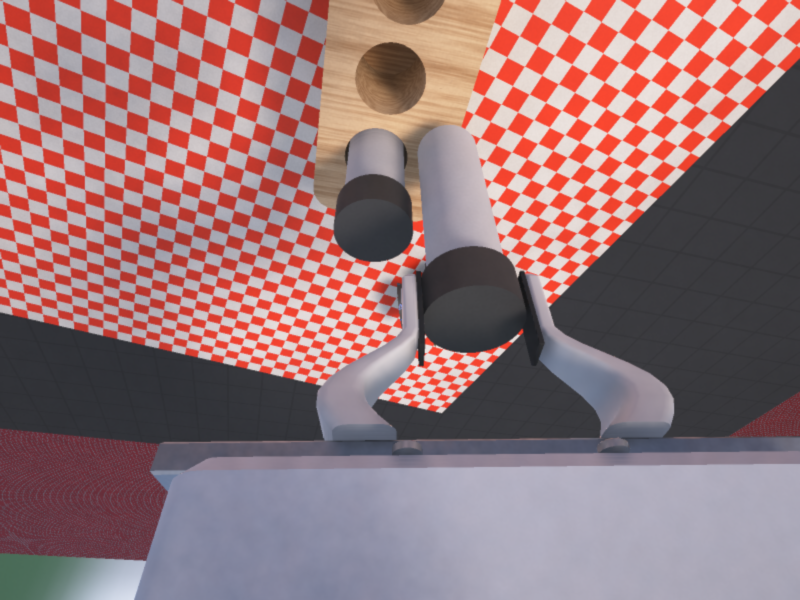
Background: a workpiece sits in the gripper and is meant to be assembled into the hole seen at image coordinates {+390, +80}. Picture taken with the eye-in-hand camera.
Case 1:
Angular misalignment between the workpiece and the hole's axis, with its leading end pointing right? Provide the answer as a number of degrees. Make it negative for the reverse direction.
0

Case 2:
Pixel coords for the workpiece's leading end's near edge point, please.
(445, 126)

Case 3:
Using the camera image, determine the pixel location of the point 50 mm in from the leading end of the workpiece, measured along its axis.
(461, 243)

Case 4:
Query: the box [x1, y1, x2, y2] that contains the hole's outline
[355, 42, 425, 114]

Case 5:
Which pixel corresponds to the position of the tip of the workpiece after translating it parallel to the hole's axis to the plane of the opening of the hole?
(445, 140)

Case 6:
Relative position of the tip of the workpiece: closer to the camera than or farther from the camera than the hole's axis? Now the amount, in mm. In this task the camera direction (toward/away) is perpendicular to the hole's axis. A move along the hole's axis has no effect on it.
farther, 23.6 mm

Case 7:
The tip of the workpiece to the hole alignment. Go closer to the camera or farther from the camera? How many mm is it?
closer, 23.6 mm

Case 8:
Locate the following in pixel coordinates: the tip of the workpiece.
(446, 151)

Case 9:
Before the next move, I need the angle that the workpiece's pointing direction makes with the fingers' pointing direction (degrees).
0 deg
